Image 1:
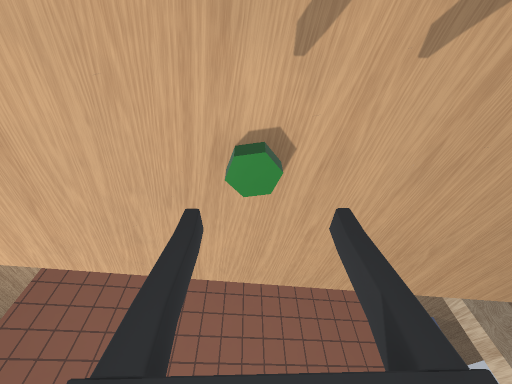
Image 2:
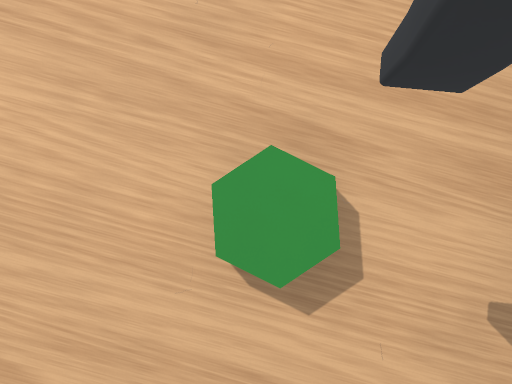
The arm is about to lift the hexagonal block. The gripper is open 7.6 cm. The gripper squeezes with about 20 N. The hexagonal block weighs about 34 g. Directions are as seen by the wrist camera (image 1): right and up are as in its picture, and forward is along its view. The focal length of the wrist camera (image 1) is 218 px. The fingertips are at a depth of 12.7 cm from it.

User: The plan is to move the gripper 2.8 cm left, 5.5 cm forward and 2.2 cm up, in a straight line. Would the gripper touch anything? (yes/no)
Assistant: no

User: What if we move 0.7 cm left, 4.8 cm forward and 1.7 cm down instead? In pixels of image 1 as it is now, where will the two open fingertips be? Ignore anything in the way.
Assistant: (207, 233) and (302, 233)

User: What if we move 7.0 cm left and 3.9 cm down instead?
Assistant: (80, 288) and (212, 286)
